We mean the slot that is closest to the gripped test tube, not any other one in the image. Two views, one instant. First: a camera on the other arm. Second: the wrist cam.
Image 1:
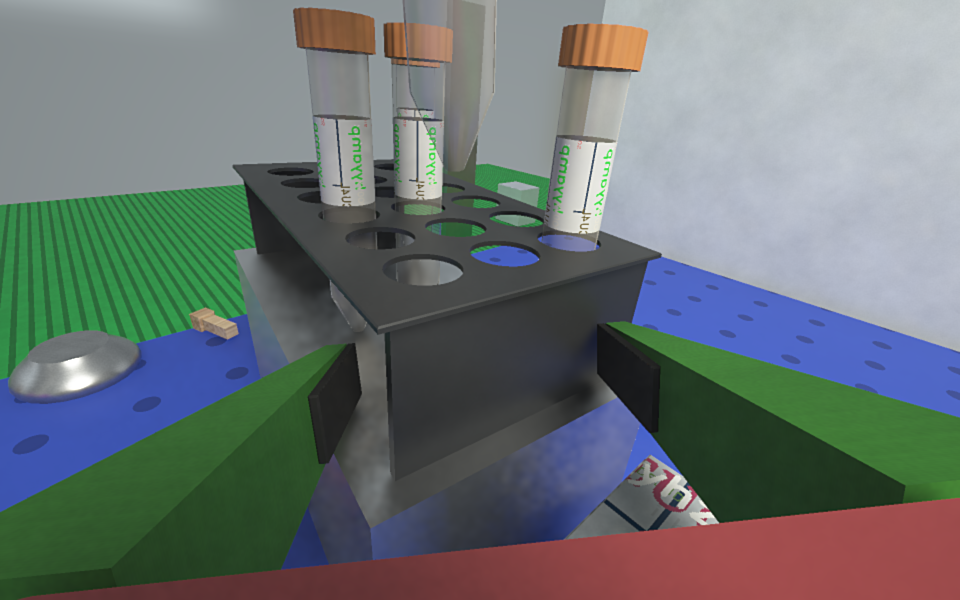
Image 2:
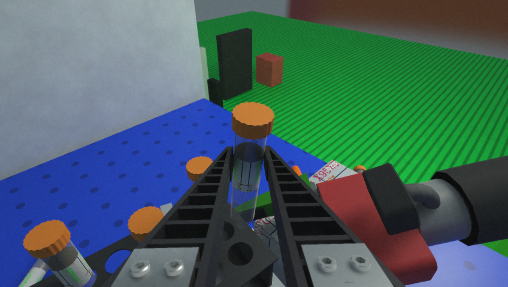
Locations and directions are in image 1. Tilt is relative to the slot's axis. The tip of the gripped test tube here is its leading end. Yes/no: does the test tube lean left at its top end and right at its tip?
yes
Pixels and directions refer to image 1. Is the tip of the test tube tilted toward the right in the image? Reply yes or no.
yes
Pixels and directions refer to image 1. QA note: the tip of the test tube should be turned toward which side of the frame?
Left
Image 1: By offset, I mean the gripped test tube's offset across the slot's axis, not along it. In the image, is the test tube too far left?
No
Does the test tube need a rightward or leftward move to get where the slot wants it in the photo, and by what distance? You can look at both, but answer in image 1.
Leftward, 7 mm
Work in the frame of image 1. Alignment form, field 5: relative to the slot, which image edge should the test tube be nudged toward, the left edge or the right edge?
Left edge
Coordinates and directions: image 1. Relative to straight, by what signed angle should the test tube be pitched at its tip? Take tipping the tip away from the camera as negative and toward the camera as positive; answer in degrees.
+5°
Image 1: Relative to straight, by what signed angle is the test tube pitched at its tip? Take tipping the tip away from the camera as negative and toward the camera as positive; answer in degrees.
-5°
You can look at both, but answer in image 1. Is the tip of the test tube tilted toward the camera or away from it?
away
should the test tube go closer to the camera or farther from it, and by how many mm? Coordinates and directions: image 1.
farther from the camera, 2 mm
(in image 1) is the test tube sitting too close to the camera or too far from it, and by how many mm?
too close to the camera, 2 mm
